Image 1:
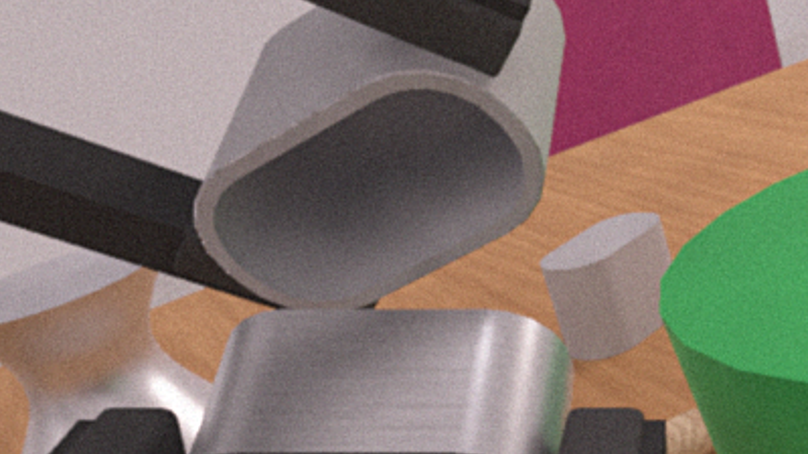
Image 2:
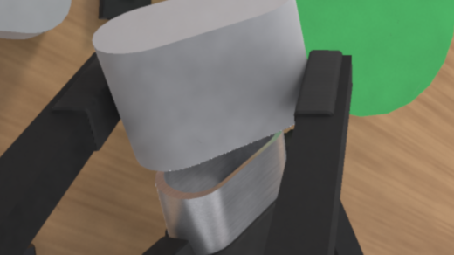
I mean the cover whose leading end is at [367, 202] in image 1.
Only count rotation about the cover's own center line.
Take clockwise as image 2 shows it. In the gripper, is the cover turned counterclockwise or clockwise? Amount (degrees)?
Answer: counterclockwise, 30 degrees
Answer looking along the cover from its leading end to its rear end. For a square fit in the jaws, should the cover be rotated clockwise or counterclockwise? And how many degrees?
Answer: counterclockwise, 30 degrees
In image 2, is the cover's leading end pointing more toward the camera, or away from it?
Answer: away
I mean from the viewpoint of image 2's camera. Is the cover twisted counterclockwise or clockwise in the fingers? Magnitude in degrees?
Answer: counterclockwise, 30 degrees
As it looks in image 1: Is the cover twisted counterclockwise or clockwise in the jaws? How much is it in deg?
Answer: clockwise, 30 degrees
